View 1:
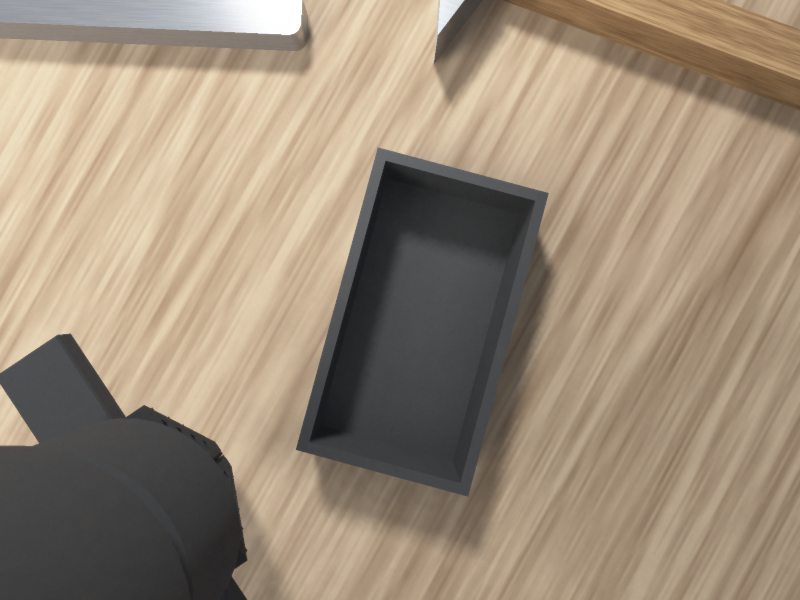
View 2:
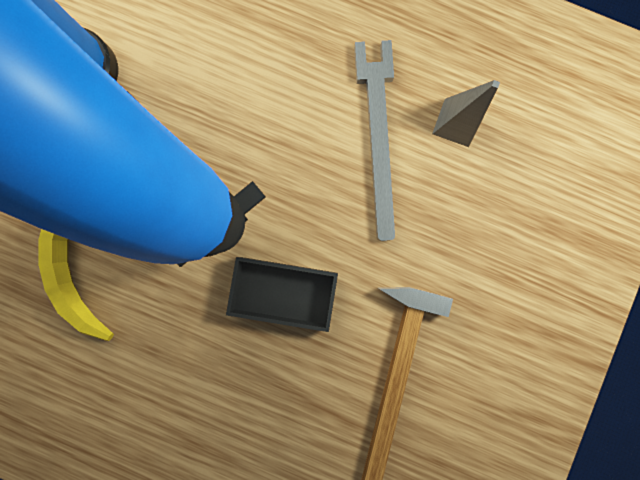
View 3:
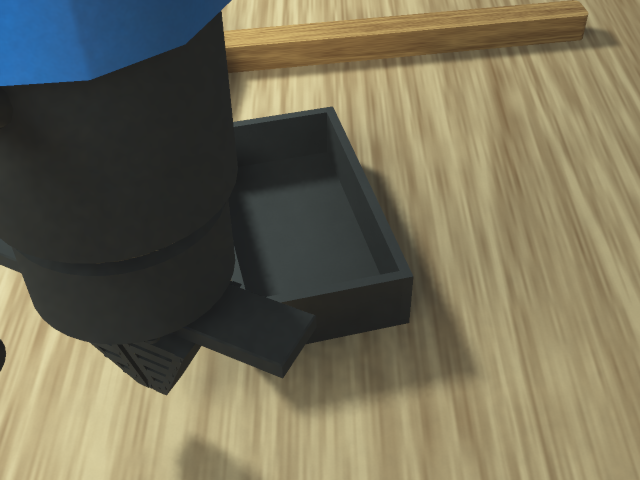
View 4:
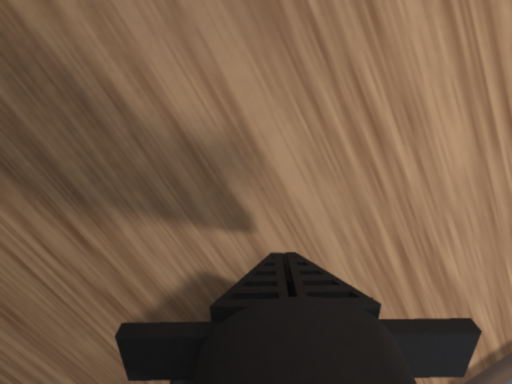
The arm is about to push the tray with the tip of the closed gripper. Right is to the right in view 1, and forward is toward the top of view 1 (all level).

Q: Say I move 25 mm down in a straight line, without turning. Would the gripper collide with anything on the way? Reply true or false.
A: true
